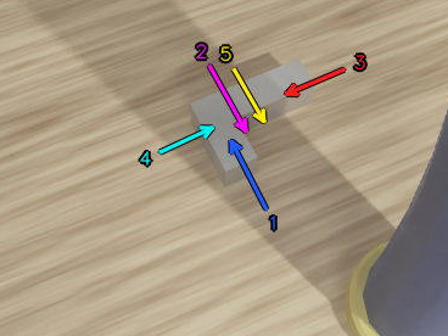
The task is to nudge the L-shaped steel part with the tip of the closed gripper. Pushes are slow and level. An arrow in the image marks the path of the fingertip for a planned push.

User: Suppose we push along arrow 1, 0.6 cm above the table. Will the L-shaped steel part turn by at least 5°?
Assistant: Yes
